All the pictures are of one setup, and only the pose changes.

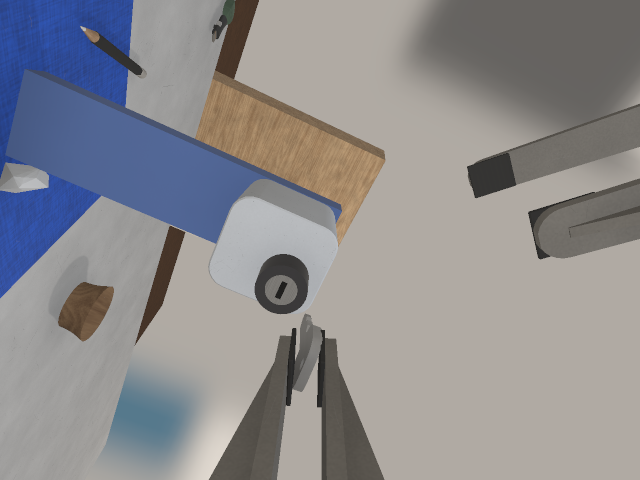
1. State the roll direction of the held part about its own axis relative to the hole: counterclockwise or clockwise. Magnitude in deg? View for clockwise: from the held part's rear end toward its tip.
2° counterclockwise
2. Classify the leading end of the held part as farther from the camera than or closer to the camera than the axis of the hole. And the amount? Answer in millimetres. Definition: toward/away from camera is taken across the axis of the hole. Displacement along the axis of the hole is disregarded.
5.0 mm farther
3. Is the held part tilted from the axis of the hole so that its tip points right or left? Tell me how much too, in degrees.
1° left
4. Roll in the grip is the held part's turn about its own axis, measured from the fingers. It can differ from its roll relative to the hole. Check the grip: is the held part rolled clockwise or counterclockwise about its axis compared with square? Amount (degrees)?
19° clockwise
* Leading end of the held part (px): (306,316)
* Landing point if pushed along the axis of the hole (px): (307,305)
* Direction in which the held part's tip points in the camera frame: [-0.03, -0.19, 0.98]

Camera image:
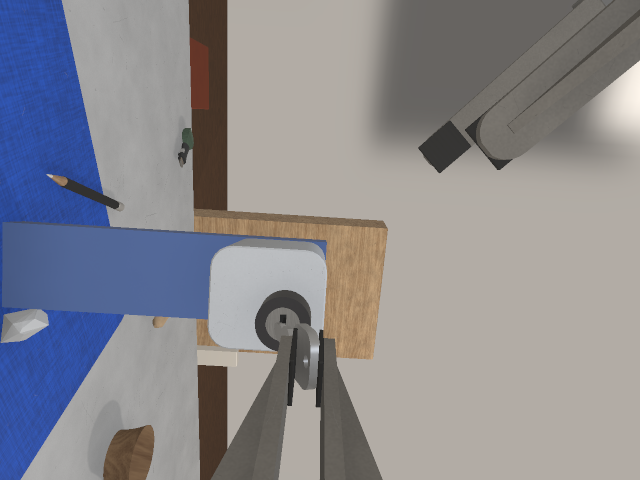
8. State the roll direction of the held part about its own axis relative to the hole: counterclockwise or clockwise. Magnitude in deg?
0°
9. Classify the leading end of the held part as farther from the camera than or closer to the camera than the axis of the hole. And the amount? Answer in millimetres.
0.9 mm farther
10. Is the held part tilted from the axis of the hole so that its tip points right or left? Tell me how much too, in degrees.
19° left
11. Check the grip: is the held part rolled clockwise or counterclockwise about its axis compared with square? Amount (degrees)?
0°
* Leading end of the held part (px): (276,326)
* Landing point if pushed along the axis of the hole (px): (277,325)
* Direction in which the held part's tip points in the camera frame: [-0.35, -0.08, 0.93]

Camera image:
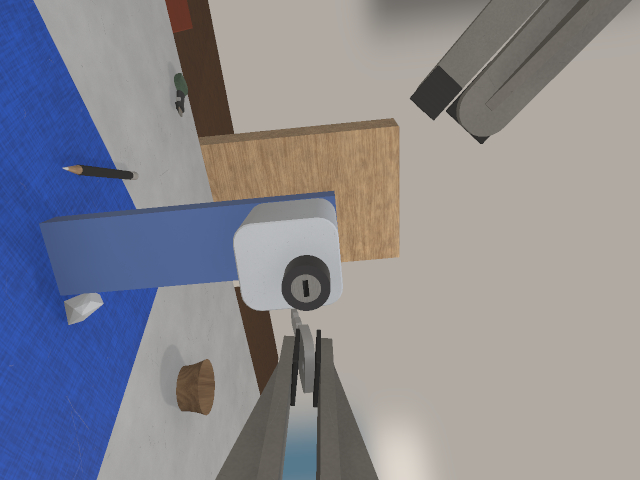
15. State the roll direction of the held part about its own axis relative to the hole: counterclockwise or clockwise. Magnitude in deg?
6° clockwise
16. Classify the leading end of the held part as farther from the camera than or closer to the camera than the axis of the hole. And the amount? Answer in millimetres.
0.0 mm
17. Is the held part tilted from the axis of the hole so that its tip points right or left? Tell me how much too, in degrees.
10° left
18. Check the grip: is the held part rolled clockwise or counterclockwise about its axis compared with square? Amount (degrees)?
4° counterclockwise
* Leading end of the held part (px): (293,311)
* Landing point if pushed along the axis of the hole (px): (296,287)
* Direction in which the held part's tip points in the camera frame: [-0.17, -0.26, 0.95]

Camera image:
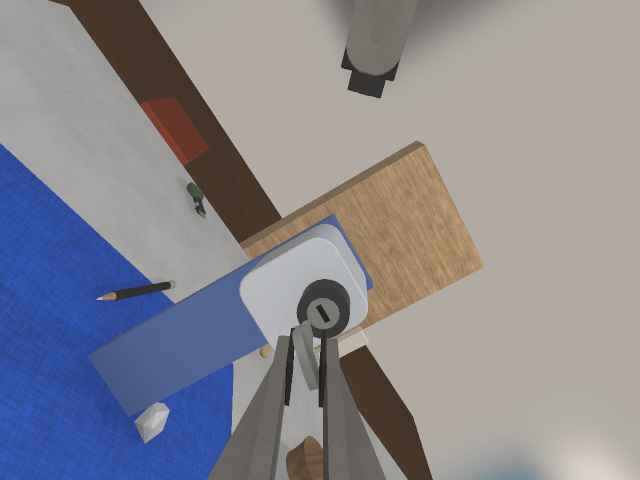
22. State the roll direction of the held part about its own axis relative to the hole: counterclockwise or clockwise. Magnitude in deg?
12° clockwise
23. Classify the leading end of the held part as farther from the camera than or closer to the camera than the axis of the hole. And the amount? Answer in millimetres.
2.5 mm farther
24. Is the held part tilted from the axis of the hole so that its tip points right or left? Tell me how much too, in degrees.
5° left
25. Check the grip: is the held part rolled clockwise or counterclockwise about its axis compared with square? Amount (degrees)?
22° counterclockwise
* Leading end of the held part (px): (307,323)
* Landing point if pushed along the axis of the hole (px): (309,315)
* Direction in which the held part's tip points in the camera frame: [-0.02, -0.10, 0.99]

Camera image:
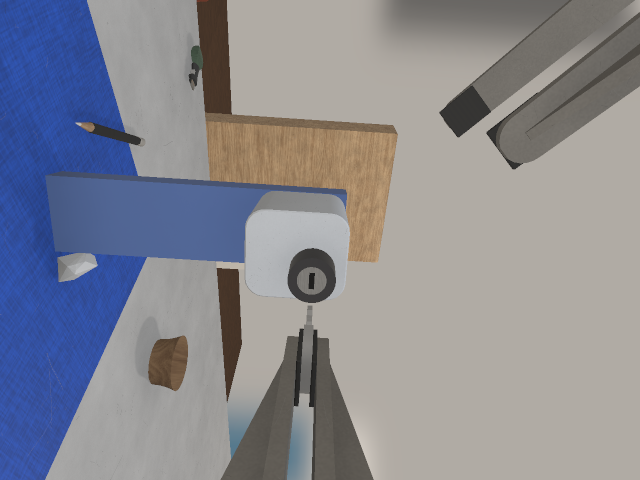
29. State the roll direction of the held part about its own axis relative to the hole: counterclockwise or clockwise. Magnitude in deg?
0°
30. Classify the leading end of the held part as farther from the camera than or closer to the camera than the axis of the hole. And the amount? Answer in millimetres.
0.0 mm
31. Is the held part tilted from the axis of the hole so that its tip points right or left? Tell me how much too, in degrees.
0°
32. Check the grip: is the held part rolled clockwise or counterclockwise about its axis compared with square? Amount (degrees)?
0°
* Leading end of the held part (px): (309,308)
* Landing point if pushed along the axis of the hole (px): (311,281)
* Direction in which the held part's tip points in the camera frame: [0.01, -0.30, 0.95]

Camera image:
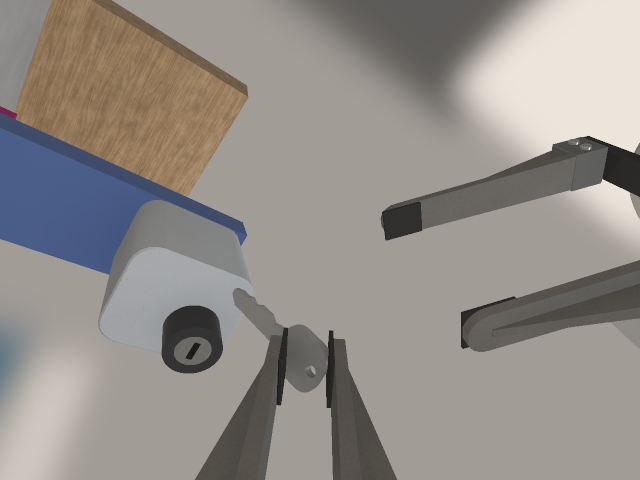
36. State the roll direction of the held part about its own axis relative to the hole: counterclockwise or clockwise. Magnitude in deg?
8° counterclockwise
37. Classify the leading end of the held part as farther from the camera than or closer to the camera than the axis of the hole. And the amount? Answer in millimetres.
24.9 mm closer
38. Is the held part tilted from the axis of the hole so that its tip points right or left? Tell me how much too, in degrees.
29° left
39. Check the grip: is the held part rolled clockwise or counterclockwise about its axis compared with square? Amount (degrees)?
34° clockwise
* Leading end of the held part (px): (235,290)
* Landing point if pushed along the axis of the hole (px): (235,288)
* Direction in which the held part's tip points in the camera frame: [-0.70, -0.57, 0.44]

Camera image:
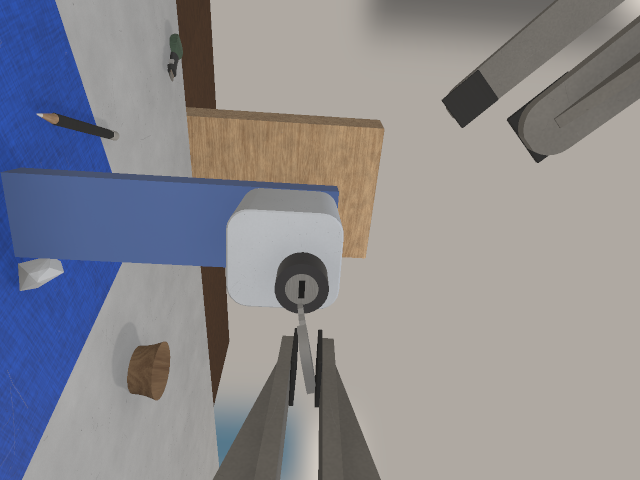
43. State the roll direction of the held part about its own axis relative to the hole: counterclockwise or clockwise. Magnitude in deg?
12° counterclockwise
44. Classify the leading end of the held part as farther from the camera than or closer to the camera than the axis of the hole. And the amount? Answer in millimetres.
3.8 mm farther
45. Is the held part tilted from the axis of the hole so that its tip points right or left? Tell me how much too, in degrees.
4° left
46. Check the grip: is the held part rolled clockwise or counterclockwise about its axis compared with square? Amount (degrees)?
12° counterclockwise
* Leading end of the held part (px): (300,305)
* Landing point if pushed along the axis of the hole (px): (300,297)
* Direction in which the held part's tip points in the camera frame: [-0.10, -0.33, 0.94]

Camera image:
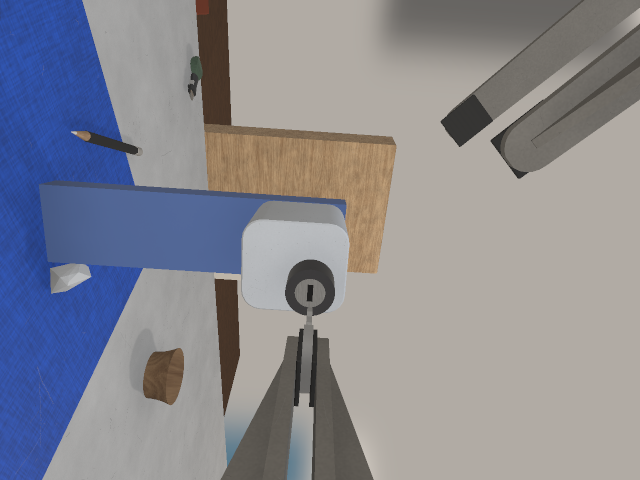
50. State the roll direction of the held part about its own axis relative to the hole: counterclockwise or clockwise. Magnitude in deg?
0°
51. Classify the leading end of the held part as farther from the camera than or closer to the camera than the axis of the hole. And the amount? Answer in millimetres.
1.6 mm closer
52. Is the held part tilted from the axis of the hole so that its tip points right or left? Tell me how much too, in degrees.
0°
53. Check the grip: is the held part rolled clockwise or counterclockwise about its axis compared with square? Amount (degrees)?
0°
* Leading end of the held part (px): (309,310)
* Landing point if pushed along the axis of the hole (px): (311,289)
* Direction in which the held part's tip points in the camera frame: [0.00, -0.28, 0.96]
